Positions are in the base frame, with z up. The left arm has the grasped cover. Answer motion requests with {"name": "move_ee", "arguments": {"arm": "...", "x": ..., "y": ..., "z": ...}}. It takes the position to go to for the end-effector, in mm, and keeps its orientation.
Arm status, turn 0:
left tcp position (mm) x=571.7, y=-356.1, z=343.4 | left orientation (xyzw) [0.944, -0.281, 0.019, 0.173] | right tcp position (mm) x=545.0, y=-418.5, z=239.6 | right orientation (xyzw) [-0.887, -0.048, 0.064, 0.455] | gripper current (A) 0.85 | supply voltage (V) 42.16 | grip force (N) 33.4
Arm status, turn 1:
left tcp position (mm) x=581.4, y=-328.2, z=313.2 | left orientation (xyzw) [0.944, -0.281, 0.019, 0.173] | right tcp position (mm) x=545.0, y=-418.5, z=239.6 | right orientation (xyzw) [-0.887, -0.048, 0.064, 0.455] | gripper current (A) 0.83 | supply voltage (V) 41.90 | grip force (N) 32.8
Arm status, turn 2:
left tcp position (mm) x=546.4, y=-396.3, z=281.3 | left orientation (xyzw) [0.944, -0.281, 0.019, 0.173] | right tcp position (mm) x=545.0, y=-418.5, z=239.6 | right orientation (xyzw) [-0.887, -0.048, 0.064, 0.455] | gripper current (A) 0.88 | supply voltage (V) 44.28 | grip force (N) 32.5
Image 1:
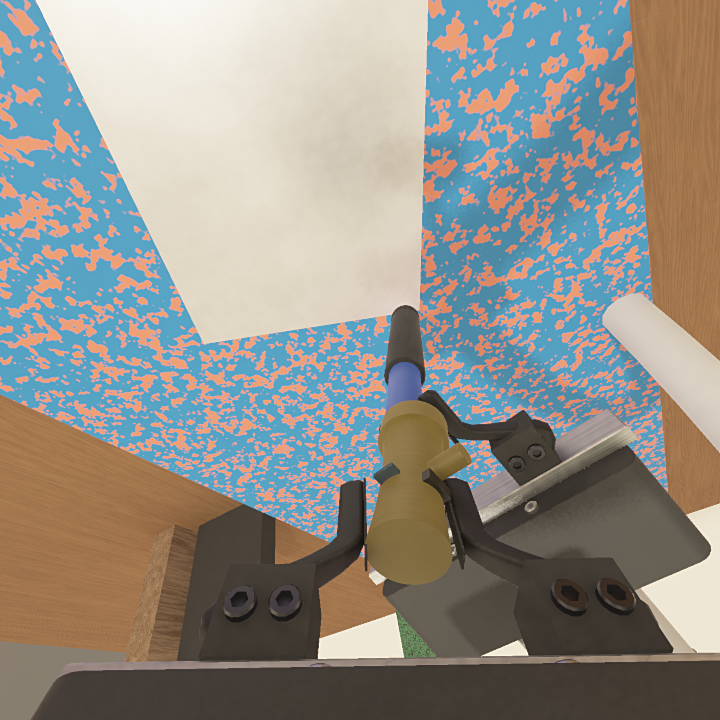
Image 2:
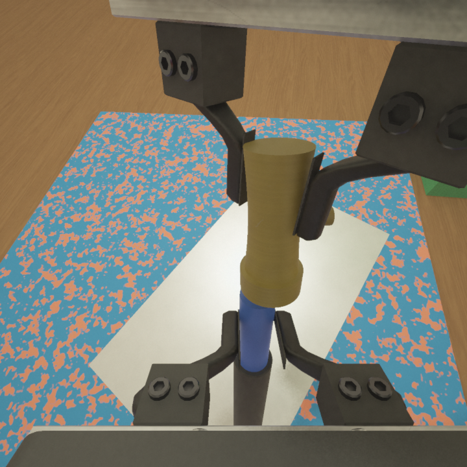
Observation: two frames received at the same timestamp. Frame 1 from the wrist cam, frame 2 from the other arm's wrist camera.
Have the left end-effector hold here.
{"name": "move_ee", "arguments": {"arm": "left", "x": 546.4, "y": -396.3, "z": 281.3}}

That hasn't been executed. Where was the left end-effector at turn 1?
x=581.4, y=-328.2, z=313.2

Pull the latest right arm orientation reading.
[-0.887, -0.048, 0.064, 0.455]
